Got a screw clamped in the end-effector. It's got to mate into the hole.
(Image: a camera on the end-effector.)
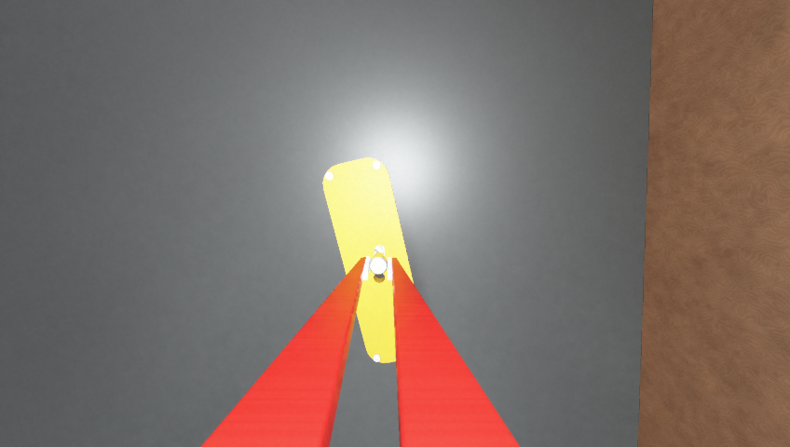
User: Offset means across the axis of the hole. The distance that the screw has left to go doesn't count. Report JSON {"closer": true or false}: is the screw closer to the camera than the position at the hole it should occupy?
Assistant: {"closer": true}

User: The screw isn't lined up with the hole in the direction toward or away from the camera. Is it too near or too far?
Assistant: Too near
